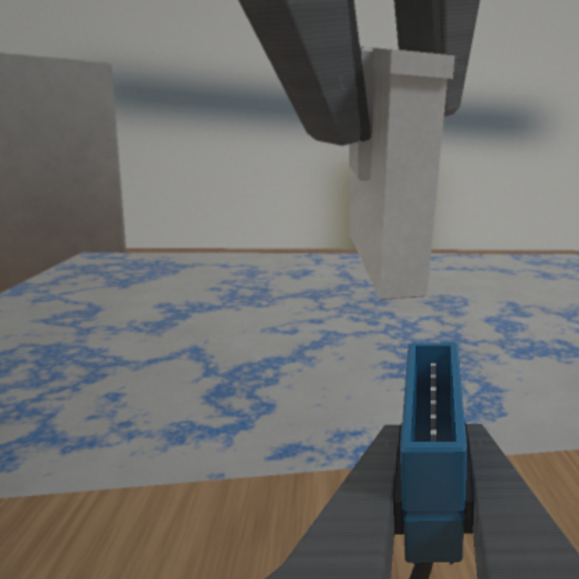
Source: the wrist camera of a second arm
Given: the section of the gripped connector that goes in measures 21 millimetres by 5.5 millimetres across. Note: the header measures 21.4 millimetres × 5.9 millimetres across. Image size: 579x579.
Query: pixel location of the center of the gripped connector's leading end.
(382, 262)
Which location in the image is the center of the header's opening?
(433, 387)
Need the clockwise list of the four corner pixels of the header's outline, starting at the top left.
(415, 345), (450, 345), (456, 441), (410, 442)
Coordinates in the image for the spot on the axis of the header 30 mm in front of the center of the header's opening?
(432, 192)
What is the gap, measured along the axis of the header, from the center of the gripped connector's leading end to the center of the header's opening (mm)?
20.7
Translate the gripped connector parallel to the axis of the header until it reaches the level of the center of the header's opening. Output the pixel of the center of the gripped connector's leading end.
(389, 388)
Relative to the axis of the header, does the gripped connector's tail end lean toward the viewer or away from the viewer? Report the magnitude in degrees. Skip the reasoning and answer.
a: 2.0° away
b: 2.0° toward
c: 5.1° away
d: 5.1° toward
a
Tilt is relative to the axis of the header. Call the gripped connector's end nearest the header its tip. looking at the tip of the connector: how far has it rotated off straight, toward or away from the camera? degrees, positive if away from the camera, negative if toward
-2.0°
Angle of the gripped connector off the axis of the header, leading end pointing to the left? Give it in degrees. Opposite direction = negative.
5.3
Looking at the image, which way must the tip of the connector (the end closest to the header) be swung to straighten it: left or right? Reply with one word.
right
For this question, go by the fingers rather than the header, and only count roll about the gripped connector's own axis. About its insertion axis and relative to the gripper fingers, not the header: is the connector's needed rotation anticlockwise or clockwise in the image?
anticlockwise
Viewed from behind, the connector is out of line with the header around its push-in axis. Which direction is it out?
Counterclockwise
